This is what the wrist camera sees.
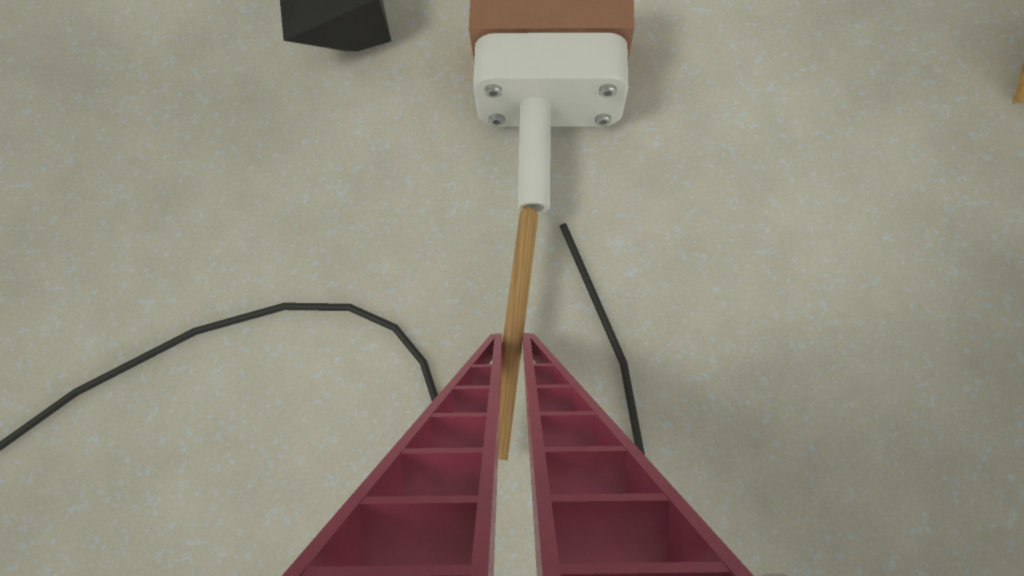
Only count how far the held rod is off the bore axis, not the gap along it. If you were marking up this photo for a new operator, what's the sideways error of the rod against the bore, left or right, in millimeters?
Left, 1 mm
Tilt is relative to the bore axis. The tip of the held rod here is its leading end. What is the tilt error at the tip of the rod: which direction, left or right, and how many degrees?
Right, 6°
